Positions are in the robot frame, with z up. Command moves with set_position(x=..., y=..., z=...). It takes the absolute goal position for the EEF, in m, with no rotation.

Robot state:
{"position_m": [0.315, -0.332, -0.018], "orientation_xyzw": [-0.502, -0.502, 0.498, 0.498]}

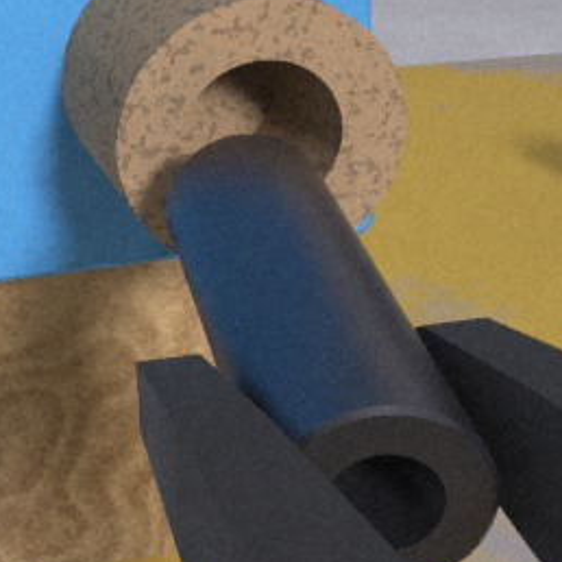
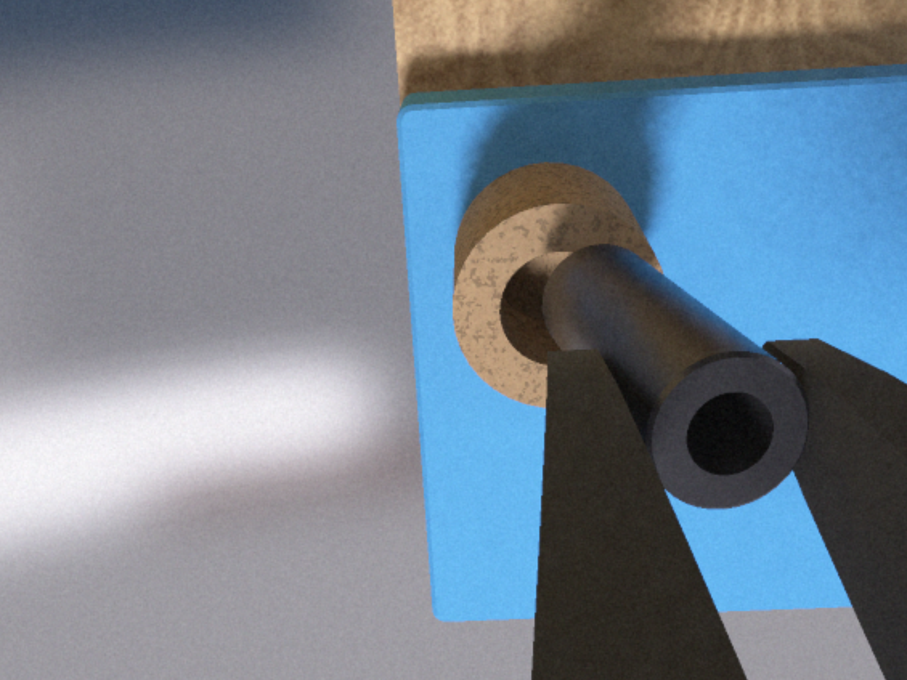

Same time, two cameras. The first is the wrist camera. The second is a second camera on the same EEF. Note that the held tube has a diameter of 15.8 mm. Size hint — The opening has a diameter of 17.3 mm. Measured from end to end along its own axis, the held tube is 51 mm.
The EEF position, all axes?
[0.315, -0.332, -0.018]
